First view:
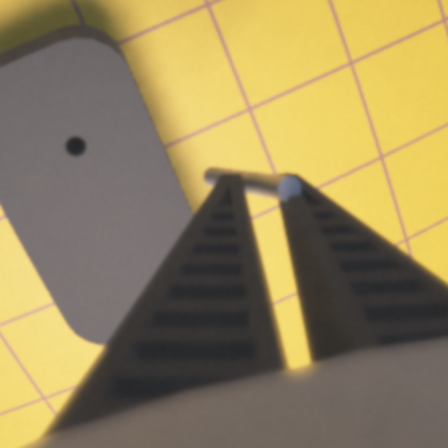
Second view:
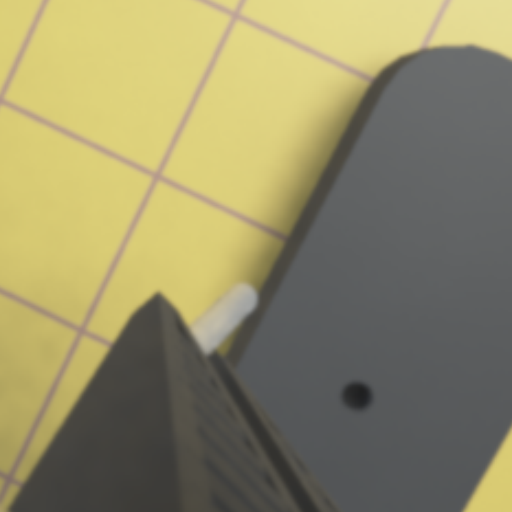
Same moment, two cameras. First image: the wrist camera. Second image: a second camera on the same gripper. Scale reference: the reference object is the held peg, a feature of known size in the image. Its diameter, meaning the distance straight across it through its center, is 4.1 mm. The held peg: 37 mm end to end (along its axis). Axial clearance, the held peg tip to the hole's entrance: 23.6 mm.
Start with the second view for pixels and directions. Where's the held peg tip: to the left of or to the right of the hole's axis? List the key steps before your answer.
Tip at (242, 297), hole at (356, 397)
Gap along the axis ≈ 23.6 mm
Pushed straight in, it lands at (235, 267)
Its miss has a component of 123.4 px to the left
Scale that way ≈ 6.45 px/mm
Offset = 123.4 / 6.45 = 19.1 mm
Answer: left
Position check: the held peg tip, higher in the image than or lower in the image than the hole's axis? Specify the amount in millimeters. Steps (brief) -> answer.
Tip at (242, 297), hole at (356, 397)
Gap along the axis ≈ 23.6 mm
Pushed straight in, it lands at (235, 267)
Its miss has a component of 127.0 px toward the top of the picture
Scale that way ≈ 6.24 px/mm
Offset = 127.0 / 6.24 = 20.4 mm
Answer: 20.4 mm higher
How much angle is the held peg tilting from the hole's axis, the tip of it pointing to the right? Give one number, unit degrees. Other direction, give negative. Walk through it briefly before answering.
Tip at (242, 297)
10 mm back along its center line: (219, 320)
If it were straight, that would be at (246, 313)
The difference has a component of 26.5 px to the left
At about 7.94 px/mm, that's 26.5 / 7.94 = 3.3 mm
Its rear end leans asin(3.3 / 10) = 19° that way, so its tip points to the right
Answer: +19
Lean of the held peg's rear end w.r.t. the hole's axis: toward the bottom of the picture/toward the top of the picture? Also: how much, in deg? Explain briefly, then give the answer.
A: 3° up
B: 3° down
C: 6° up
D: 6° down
Tip at (242, 297)
10 mm back along its center line: (219, 320)
If it were straight, that would be at (246, 313)
The difference has a component of 8.0 px toward the bottom of the picture
At about 7.74 px/mm, that's 8.0 / 7.74 = 1.0 mm
Its rear end leans asin(1.0 / 10) = 6° that way, so its tip points toward the top of the picture
Answer: D
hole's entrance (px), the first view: (75, 146)
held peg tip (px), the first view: (212, 176)
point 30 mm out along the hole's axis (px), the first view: (78, 199)
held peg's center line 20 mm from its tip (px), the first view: (249, 182)
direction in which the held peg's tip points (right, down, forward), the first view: [-0.31, 0.07, 0.95]
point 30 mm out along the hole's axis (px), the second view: (391, 464)
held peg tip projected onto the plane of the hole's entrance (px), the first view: (193, 138)
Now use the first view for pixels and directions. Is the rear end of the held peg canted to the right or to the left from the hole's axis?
right
